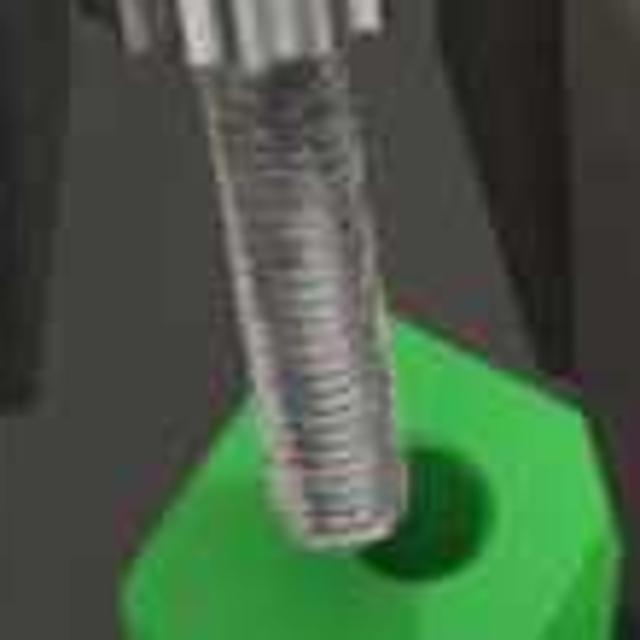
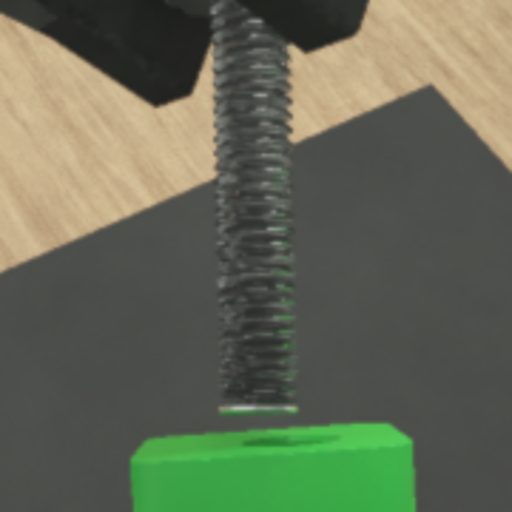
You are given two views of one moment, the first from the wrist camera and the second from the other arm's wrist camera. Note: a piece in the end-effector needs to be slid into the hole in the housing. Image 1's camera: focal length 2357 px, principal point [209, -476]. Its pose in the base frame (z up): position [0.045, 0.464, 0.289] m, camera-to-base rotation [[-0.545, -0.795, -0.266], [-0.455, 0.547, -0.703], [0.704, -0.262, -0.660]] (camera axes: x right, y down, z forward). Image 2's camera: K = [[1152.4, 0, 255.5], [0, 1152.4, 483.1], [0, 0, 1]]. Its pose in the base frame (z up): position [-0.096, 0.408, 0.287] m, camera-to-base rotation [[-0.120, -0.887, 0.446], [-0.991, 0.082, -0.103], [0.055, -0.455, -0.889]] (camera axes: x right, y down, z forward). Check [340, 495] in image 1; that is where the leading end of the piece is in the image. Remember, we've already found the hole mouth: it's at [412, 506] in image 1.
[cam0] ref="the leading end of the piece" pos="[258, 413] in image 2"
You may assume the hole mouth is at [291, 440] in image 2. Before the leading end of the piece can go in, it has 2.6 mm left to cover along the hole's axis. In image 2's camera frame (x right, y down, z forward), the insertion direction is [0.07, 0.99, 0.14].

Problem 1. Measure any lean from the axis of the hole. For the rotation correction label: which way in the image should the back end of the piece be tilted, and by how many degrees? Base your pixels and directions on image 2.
Left, 3°
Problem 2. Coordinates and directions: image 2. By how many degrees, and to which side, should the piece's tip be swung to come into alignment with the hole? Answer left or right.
3 degrees, right
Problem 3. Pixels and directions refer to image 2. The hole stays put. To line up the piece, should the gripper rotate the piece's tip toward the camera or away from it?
Rotate the tip 8° away from the camera.
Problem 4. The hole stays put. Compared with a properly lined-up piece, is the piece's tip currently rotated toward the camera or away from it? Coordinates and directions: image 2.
The tip is rotated 8° toward the camera.
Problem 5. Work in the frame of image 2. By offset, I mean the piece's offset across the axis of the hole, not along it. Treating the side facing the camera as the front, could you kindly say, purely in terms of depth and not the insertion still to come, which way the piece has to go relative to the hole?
Toward the front
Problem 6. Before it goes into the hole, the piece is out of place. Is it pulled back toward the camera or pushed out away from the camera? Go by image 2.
Pushed out
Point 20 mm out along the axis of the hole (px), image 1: [414, 297]
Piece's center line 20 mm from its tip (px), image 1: [302, 249]
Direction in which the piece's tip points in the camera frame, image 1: [0.13, 0.86, 0.50]
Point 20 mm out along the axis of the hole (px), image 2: [277, 227]
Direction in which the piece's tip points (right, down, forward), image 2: [0.02, 1.00, 0.01]
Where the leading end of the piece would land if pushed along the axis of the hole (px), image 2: [260, 439]
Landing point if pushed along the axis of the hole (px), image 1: [341, 520]
